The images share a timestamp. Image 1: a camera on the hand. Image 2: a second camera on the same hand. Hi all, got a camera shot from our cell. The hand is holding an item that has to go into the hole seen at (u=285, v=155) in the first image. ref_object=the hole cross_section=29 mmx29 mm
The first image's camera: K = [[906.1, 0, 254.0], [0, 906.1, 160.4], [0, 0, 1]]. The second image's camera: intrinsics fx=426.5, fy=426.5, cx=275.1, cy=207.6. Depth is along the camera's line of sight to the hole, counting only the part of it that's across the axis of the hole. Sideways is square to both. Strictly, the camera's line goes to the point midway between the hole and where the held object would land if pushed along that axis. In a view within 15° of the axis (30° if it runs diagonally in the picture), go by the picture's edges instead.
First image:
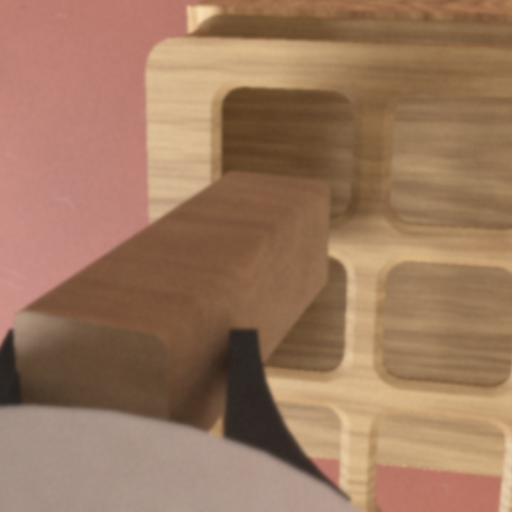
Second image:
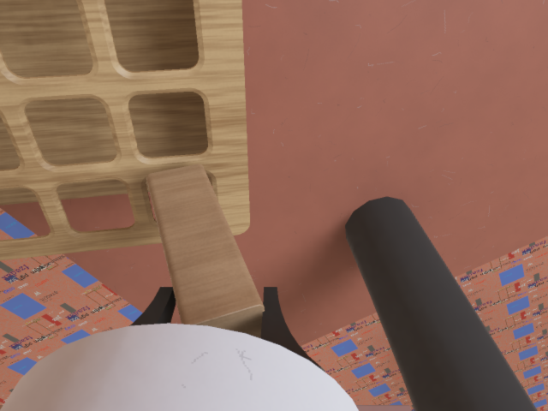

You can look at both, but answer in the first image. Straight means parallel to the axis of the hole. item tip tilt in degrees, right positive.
10.3
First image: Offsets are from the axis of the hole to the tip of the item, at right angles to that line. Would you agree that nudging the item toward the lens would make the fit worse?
No
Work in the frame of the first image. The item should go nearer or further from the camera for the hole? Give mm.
Nearer, 12.3 mm.
